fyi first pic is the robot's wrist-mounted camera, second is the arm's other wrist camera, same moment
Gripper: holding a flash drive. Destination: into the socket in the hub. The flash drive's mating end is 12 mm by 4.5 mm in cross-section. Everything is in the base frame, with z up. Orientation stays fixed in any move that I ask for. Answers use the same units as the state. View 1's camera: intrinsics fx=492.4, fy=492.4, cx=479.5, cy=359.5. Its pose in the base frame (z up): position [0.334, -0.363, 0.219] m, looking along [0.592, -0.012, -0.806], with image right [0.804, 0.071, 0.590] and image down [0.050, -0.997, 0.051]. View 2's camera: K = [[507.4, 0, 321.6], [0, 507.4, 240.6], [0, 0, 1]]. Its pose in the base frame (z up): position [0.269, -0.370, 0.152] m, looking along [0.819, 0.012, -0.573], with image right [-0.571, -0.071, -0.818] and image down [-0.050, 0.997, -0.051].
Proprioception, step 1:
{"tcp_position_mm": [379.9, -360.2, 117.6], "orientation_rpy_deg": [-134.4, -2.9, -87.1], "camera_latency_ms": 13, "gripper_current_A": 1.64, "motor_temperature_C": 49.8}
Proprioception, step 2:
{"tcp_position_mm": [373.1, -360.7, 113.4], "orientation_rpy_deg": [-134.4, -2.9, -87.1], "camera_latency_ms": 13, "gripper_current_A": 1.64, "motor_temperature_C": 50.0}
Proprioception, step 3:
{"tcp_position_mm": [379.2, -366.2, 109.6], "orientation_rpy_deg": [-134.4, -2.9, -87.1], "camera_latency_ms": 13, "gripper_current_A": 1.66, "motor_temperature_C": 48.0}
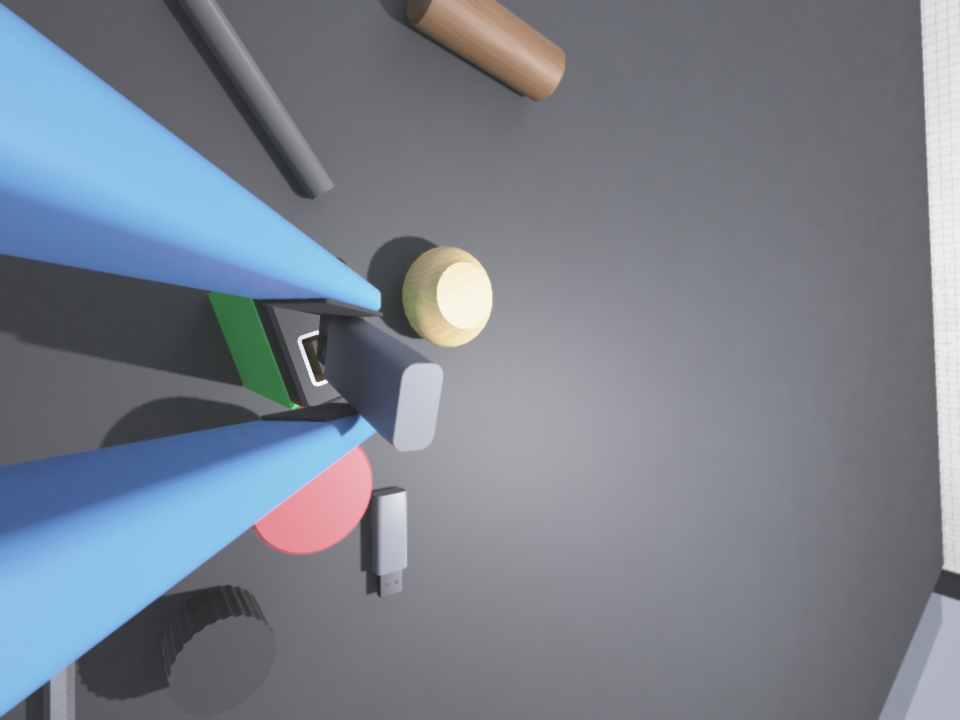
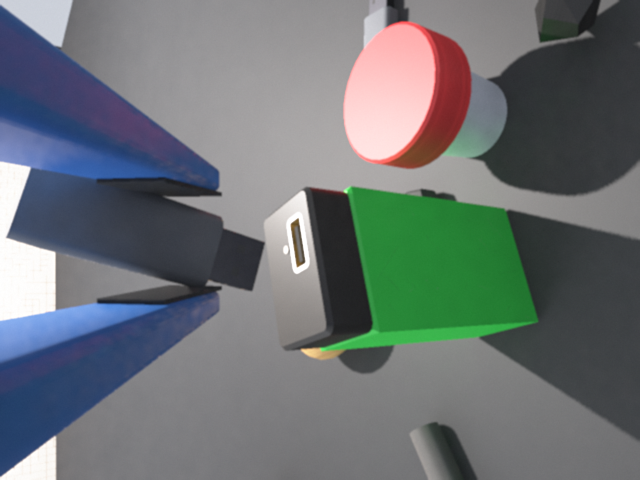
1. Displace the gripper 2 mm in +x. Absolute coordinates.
[381.2, -366.2, 109.6]

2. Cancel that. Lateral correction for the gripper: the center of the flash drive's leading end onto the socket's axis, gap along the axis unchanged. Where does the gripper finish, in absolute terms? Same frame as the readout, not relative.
[381.4, -372.4, 109.6]
